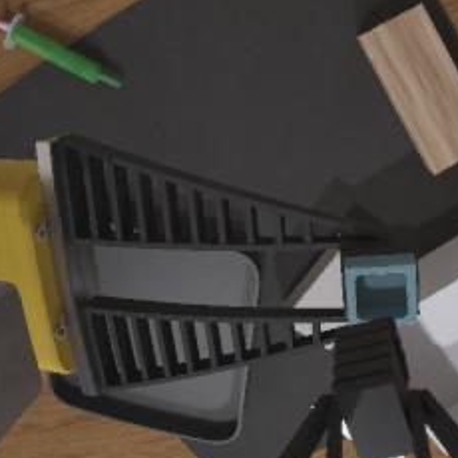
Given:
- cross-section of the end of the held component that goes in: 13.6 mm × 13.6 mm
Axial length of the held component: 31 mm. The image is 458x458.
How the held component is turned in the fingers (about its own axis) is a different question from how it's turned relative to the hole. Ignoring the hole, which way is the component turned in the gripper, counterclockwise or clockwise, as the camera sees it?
It's turned counterclockwise in the gripper.
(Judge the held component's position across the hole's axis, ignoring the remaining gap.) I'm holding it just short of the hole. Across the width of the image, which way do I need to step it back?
To the right.
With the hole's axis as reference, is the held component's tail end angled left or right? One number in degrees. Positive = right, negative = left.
0
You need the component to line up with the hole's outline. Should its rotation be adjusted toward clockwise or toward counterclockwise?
It should be adjusted toward clockwise.
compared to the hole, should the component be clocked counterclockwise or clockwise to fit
clockwise
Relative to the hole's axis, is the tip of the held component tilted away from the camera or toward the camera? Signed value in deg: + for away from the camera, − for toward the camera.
0
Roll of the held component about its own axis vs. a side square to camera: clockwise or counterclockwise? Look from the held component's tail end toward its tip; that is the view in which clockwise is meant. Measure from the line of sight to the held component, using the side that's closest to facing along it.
counterclockwise
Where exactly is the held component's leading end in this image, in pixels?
[371, 344]
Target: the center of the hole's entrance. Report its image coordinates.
[381, 297]
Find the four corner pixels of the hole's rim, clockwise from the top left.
[354, 275], [407, 272], [408, 317], [357, 320]
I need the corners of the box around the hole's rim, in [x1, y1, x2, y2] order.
[354, 272, 408, 320]
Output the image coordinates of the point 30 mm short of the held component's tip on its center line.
[376, 423]
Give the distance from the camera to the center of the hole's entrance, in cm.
15.5 cm
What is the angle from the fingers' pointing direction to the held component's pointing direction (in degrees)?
2°
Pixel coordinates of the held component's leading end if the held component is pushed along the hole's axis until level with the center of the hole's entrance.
[369, 295]
